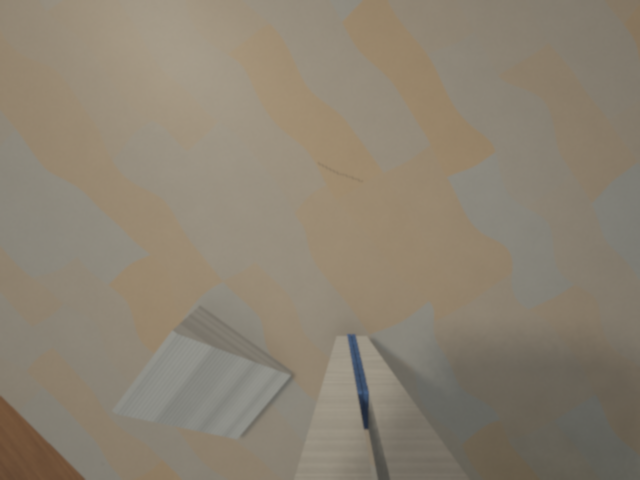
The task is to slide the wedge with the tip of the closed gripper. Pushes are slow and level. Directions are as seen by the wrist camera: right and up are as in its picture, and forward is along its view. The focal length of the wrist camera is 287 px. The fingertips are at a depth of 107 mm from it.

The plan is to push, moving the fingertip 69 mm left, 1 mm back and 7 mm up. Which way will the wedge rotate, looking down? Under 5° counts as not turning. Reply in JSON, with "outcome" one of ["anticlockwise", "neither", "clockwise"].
{"outcome": "anticlockwise"}
